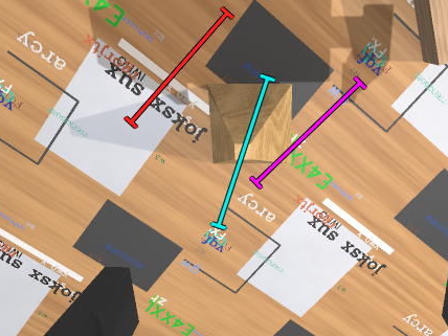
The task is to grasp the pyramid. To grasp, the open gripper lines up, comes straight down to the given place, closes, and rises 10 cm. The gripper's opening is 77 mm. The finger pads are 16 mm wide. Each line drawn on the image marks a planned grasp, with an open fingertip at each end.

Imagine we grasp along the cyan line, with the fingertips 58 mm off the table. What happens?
The fingers miss it, and close on air.
